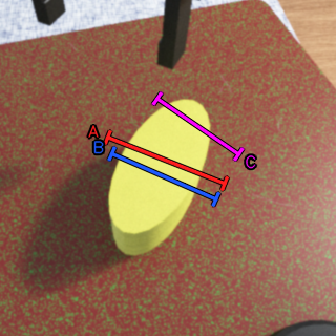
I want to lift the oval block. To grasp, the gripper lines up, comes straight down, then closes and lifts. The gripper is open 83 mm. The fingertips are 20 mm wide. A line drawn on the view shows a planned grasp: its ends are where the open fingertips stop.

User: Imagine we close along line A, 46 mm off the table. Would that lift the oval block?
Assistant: No.
